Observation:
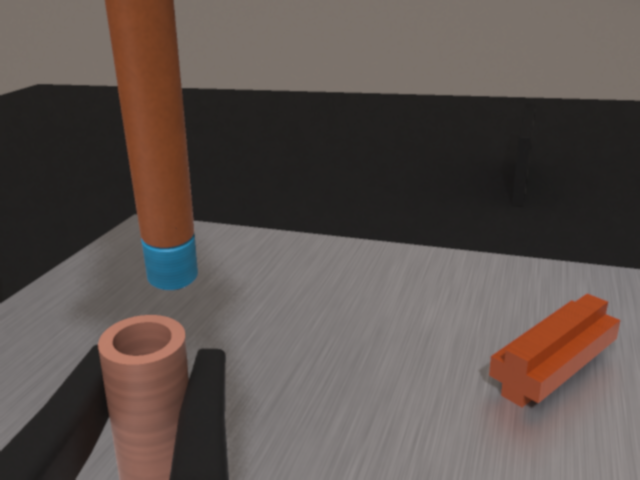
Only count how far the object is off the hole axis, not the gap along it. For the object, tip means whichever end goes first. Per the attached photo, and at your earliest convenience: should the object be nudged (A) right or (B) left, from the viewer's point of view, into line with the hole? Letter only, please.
B
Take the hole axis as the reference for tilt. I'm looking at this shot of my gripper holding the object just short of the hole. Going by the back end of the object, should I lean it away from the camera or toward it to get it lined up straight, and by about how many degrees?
Away from the camera, 9°
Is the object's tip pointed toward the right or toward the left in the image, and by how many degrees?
Toward the right, 2°
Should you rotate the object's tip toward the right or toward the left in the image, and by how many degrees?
Toward the left, 2°
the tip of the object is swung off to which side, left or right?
right
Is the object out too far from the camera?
Yes
